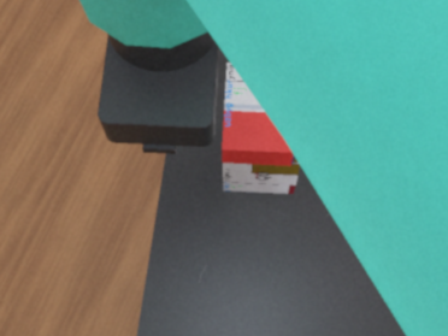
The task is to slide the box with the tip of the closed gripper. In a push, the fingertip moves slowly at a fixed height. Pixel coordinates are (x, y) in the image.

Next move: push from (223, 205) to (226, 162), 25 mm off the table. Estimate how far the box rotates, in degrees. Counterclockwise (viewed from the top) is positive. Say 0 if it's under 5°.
-25
